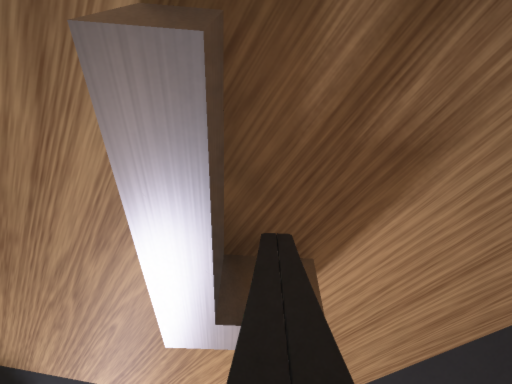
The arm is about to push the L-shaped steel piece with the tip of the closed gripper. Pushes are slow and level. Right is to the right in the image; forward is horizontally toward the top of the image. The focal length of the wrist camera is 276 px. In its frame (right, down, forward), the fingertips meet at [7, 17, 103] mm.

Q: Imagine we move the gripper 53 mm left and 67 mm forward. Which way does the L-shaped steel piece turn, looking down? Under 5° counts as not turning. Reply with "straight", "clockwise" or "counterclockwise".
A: counterclockwise
